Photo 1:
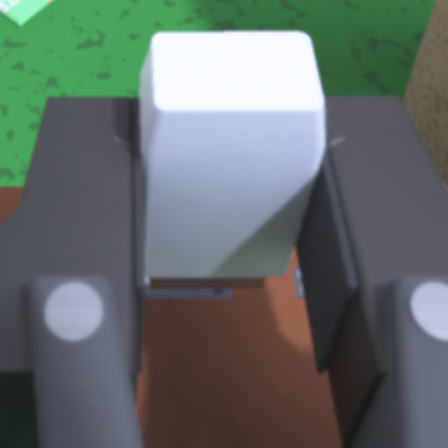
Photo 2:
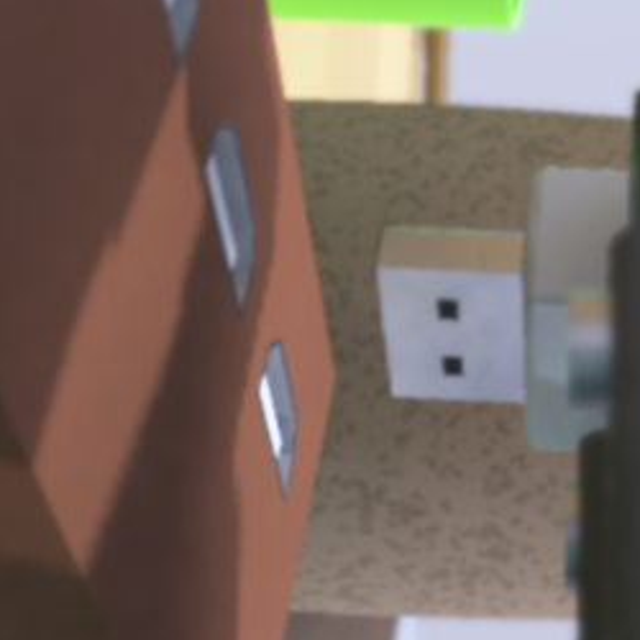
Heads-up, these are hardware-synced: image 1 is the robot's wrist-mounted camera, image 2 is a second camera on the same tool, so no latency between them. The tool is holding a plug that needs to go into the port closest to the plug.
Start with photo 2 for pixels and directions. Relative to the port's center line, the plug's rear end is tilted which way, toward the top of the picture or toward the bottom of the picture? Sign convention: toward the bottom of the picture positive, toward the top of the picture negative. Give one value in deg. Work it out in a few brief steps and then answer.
Tip at [387, 303]
10 mm back along its center line: [545, 311]
If it were straight, that would be at [545, 311]
The difference has a component of 0.0 px toward the bottom of the picture
At about 16.68 px/mm, that's 0.0 / 16.68 = 0.0 mm
Its rear end leans asin(0.0 / 10) = 0° that way
Answer: 0
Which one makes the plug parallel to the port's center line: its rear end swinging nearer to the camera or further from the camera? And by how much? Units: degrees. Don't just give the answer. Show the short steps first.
If it were straight, the plug would be seen about 82° from end-on
It's seen about 82° from end-on
Its rear end leans 82 - 82 = 0°
Answer: 0°
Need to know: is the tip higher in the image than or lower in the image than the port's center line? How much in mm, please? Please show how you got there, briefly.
Tip at [387, 303], port at [233, 211]
Gap along the axis ≈ 10.2 mm
Pushed straight in, it lands at [225, 295]
Its miss has a component of 84.8 px toward the bottom of the picture
Scale that way ≈ 16.38 px/mm
Offset = 84.8 / 16.38 = 5.2 mm
Answer: 5.2 mm lower
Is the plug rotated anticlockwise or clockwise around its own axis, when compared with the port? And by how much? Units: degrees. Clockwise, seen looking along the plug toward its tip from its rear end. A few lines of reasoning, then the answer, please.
Across its tip, its midline runs from [381, 335] to [392, 272]
Matched to the port, that would run from [381, 335] to [392, 272]
So it's rolled about 0°
Answer: 0°
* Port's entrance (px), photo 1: [174, 275]
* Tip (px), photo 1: [204, 271]
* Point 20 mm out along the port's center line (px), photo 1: [181, 201]
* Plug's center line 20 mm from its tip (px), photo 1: [217, 189]
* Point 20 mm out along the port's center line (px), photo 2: [546, 225]
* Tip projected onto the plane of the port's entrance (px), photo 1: [199, 306]
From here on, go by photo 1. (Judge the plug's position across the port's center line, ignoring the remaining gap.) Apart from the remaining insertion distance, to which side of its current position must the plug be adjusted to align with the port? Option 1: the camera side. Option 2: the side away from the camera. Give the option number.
2
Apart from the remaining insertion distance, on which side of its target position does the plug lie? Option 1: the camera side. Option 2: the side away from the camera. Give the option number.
1
